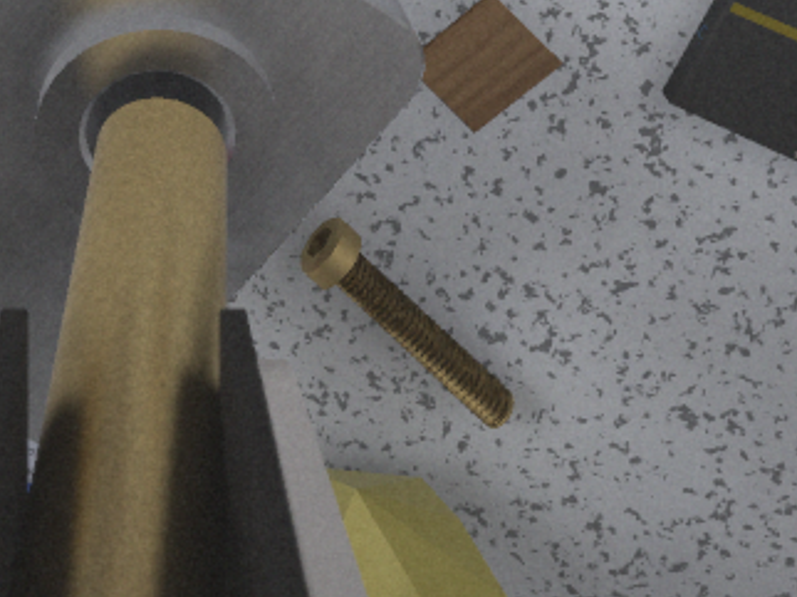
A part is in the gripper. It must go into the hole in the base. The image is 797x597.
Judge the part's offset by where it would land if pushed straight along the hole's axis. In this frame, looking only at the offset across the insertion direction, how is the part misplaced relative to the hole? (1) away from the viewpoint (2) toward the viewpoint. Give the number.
2

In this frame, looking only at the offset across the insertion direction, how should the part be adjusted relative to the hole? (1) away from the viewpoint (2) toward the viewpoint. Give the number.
1

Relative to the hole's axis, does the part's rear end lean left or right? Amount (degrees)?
6° left

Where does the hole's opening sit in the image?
[157, 137]

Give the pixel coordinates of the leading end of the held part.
[161, 154]

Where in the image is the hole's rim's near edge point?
[154, 75]

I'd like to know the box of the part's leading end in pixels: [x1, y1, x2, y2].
[96, 98, 226, 208]

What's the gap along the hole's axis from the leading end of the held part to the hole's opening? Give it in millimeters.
6.1 mm

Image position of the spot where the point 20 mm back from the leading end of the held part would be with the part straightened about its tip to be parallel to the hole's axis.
[167, 282]

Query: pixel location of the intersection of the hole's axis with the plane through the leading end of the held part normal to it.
[159, 169]

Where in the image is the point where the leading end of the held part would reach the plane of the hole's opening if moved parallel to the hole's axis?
[159, 122]
